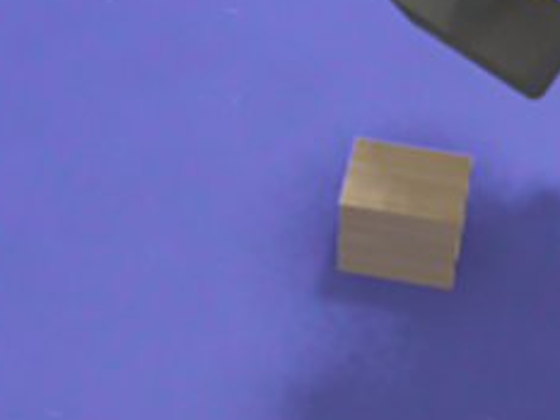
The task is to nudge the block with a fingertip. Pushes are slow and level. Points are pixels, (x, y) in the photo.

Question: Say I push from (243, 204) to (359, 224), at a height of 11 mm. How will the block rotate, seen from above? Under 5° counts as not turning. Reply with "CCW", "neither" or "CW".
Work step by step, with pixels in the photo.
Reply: In the photo, it goes mostly right.
The center of mass is at (403, 213). Projected to the push's height, it's at (402, 230).
The push's line passes through the center of mass.
Pushing right, through the center of mass, slides it with almost no turn.
Answer: neither
